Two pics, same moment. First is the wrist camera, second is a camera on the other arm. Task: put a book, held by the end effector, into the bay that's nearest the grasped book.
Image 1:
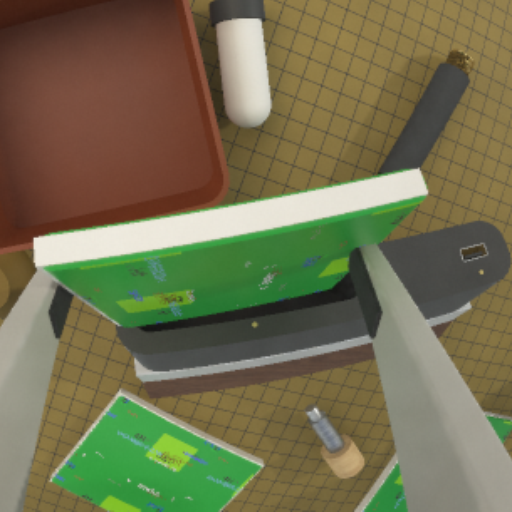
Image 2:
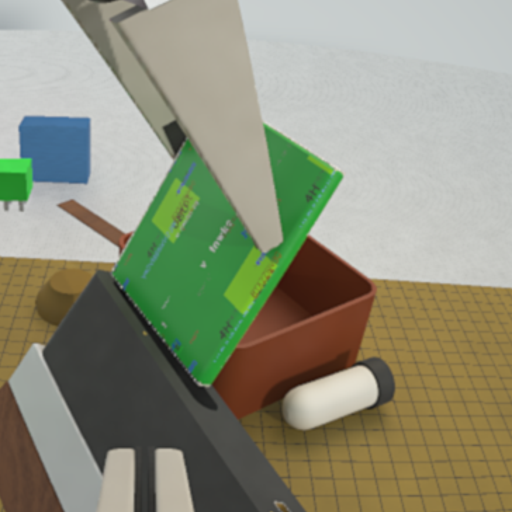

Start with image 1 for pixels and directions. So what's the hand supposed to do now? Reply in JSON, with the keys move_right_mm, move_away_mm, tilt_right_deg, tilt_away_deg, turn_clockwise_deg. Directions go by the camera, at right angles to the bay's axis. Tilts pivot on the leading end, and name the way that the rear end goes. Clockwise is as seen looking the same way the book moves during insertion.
{"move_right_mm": 8.5, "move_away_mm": 1.9, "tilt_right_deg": -1, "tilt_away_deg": 6, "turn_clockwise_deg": 2}
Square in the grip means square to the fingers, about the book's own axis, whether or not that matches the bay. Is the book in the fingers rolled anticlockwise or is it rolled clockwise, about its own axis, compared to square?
Anticlockwise
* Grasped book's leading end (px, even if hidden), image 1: (227, 301)
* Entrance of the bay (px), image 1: (250, 300)
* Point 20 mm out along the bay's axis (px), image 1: (253, 285)
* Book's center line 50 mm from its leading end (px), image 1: (232, 272)
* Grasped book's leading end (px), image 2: (155, 325)
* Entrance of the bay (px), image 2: (160, 339)
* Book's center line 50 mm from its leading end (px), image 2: (213, 229)
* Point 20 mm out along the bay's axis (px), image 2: (188, 303)
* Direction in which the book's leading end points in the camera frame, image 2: [-0.48, 0.82, 0.32]
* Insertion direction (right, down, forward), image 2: [-0.56, 0.78, 0.27]
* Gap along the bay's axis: 1.4 mm
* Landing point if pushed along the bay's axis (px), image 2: (153, 328)
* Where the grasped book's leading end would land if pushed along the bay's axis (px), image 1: (227, 302)
